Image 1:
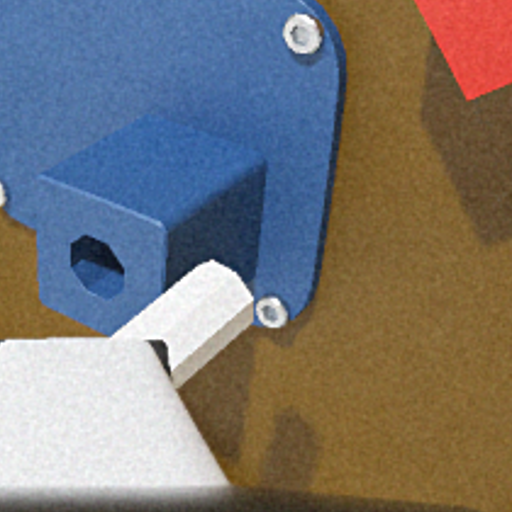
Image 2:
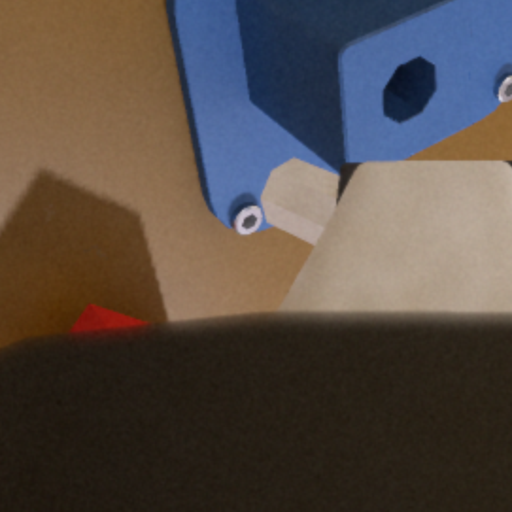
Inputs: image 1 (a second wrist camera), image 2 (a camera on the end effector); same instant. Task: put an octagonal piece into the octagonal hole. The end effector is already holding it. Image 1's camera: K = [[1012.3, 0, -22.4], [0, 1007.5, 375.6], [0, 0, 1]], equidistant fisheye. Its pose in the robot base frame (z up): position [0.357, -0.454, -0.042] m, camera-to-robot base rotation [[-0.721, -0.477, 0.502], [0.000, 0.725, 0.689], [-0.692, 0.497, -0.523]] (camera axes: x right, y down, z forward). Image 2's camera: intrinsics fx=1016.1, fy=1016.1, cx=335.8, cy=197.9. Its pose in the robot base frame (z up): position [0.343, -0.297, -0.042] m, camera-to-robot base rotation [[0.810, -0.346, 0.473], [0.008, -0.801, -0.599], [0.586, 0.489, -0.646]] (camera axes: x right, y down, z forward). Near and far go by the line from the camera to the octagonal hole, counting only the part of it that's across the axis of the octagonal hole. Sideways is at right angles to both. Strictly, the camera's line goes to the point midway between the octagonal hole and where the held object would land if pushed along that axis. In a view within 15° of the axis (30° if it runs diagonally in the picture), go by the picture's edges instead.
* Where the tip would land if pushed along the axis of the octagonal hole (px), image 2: (284, 189)

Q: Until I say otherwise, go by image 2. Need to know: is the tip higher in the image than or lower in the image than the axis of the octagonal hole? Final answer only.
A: Lower

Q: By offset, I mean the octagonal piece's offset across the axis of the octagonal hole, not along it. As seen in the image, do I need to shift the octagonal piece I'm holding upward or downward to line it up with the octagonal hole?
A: upward
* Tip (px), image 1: (225, 293)

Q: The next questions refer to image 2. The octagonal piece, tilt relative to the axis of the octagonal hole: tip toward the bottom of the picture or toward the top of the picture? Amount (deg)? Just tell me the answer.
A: 12° down

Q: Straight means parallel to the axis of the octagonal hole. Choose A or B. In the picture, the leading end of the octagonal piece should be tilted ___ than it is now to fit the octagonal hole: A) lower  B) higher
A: B
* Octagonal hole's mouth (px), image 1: (96, 268)
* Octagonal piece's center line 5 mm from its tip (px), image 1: (199, 316)
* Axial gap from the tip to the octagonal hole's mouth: 1.3 mm
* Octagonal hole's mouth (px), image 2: (410, 90)
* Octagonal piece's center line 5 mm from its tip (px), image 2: (314, 204)
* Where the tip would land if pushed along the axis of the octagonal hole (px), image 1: (230, 289)
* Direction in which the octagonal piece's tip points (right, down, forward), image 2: [-0.65, -0.28, 0.70]
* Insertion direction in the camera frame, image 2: [-0.59, -0.49, 0.65]
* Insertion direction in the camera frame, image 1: [0.69, -0.50, 0.52]
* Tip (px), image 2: (290, 193)

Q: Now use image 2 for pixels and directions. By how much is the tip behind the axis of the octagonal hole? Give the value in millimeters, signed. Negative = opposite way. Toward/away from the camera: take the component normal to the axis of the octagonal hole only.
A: -8.2

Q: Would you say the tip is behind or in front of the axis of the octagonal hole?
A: In front
